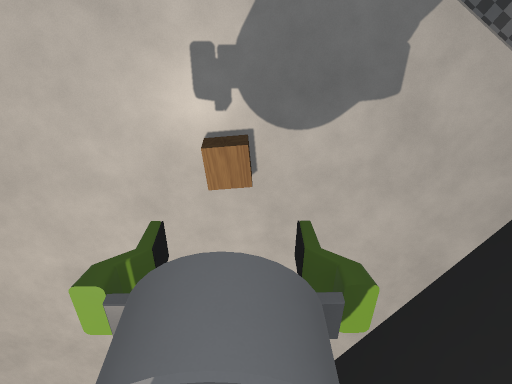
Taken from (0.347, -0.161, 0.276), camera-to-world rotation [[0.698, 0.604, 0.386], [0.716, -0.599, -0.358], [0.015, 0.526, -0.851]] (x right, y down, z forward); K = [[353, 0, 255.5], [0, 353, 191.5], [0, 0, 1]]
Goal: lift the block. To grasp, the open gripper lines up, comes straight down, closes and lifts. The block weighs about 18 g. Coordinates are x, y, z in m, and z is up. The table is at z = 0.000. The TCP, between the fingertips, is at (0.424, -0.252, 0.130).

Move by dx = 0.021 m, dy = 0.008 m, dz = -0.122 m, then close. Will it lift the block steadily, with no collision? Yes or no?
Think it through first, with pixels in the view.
Open fingertips: (222, 154) and (303, 154)
Their height above the table: 0.008 m
Way in: a finger hits the block at (220, 173).
Answer: No
